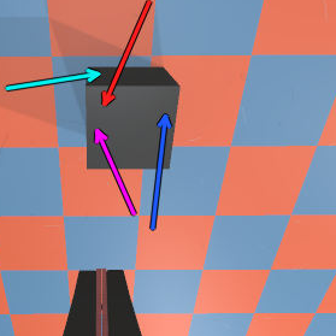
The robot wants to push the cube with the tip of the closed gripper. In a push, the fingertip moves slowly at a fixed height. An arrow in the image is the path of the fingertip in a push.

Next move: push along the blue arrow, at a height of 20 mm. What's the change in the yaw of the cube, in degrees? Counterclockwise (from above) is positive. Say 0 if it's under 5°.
41
